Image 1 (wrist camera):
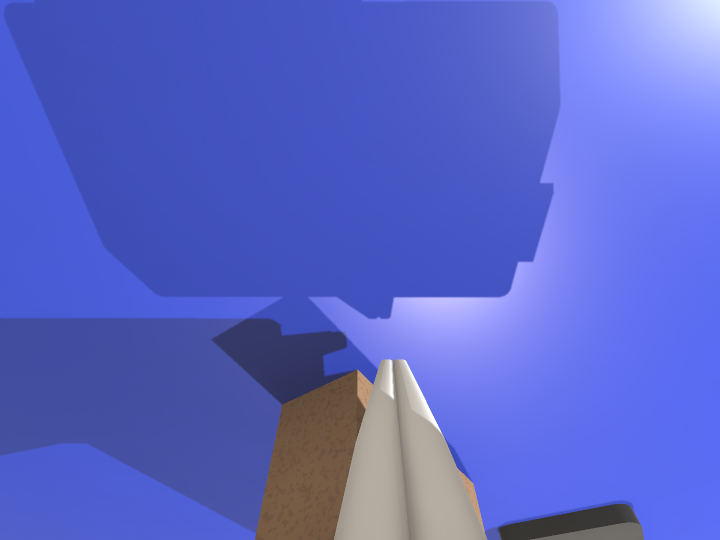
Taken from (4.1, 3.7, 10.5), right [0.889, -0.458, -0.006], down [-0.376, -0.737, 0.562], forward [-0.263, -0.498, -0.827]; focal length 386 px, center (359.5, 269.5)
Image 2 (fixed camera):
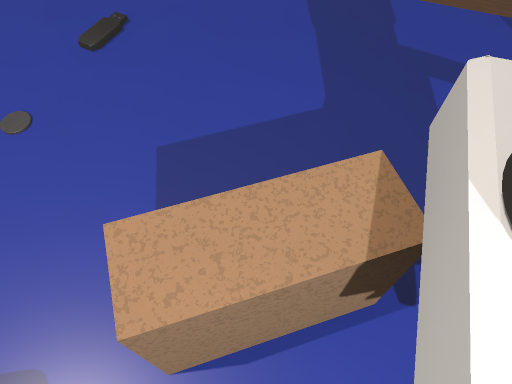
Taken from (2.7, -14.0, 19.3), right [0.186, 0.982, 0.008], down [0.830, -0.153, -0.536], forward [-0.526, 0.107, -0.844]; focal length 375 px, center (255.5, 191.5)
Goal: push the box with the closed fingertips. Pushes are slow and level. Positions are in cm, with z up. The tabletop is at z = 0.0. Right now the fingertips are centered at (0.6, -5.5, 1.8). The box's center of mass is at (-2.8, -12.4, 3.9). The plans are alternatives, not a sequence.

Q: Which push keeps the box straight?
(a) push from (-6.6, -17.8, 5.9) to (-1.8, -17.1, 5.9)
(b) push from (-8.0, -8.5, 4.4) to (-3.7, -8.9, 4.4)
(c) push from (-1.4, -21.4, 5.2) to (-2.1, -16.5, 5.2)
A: (c)
